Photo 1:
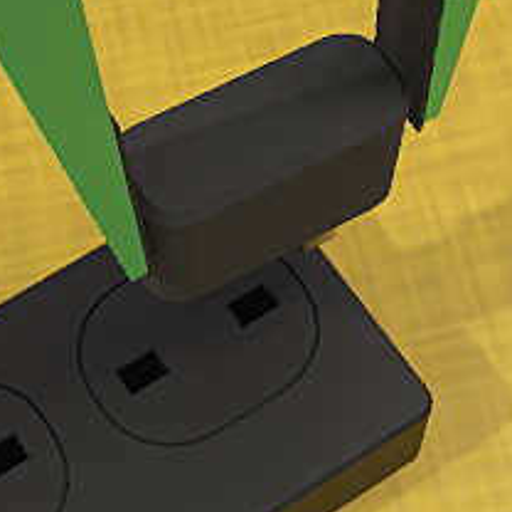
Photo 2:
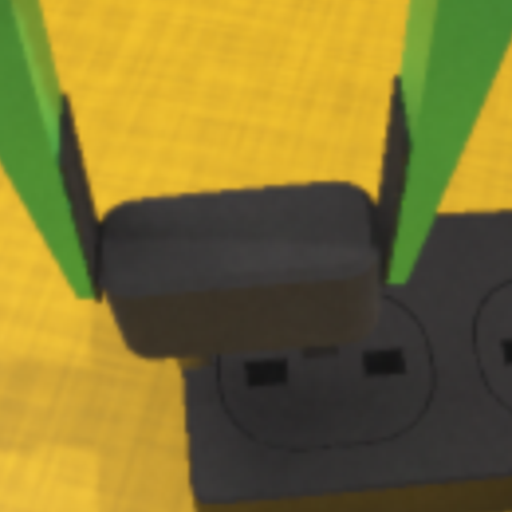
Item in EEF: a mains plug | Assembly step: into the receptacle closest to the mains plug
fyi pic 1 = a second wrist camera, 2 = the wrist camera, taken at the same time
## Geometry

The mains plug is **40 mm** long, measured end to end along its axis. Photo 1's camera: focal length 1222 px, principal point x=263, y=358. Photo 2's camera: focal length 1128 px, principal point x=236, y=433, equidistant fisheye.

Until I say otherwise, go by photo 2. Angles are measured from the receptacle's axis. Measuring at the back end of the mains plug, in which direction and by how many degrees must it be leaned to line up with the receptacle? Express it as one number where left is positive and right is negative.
-4.0°
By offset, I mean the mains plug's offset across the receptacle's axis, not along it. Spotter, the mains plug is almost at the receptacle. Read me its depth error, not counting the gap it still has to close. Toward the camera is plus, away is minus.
+3 mm
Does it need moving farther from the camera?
Yes.
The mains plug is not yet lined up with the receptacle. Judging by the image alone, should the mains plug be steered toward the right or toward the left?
Toward the right
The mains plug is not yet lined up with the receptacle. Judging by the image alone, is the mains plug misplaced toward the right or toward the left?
Toward the left
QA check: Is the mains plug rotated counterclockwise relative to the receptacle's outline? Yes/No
No
